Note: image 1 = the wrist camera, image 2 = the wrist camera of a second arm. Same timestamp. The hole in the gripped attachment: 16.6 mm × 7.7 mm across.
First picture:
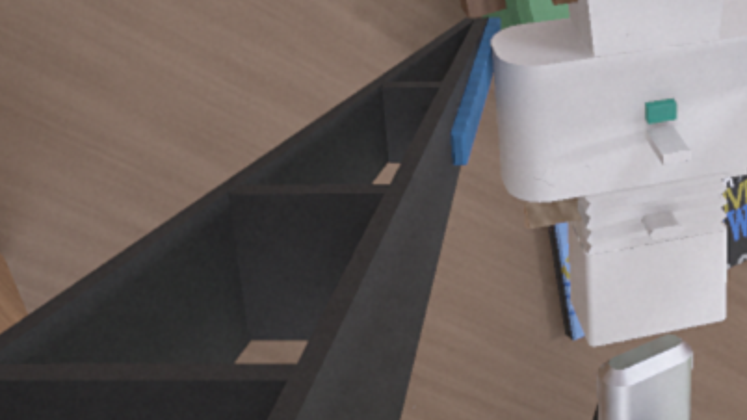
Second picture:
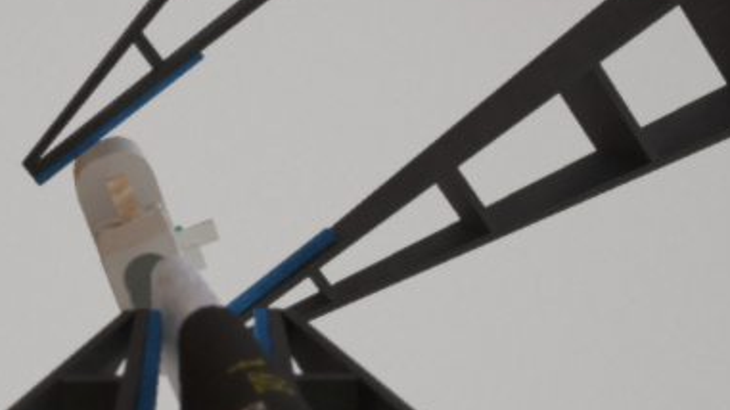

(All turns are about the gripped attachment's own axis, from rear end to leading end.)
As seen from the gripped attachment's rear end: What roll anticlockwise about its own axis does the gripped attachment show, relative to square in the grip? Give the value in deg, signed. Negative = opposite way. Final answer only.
+17.0

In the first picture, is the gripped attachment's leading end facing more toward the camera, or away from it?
away

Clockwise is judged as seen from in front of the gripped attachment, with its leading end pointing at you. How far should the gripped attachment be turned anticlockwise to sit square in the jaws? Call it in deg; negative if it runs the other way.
+17.0
